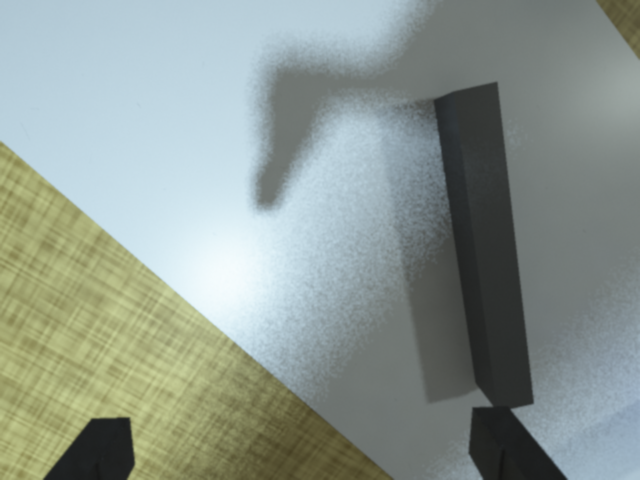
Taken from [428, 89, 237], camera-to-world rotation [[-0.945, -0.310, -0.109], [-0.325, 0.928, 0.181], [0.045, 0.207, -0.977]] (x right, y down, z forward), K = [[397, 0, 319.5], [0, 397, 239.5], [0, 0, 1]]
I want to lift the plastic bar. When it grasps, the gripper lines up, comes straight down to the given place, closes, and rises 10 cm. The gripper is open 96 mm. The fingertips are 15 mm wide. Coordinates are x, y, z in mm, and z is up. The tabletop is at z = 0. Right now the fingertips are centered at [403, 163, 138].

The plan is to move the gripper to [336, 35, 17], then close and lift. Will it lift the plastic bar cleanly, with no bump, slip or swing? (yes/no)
yes

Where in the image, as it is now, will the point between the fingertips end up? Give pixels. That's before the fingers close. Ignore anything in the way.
[494, 115]

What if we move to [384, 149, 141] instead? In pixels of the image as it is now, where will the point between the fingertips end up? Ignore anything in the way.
[386, 417]

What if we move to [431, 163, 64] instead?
[244, 308]

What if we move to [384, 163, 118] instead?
[356, 409]

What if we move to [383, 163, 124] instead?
[363, 421]
